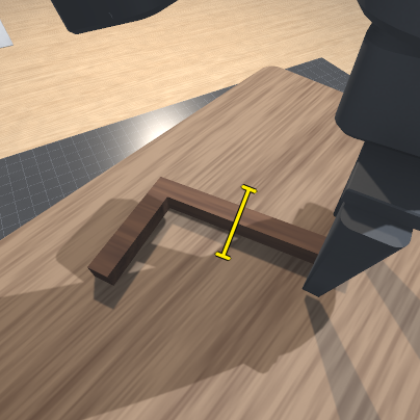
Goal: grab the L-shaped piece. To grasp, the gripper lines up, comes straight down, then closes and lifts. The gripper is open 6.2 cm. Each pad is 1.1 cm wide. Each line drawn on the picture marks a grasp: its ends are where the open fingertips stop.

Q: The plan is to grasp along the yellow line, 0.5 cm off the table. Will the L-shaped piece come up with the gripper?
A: Yes
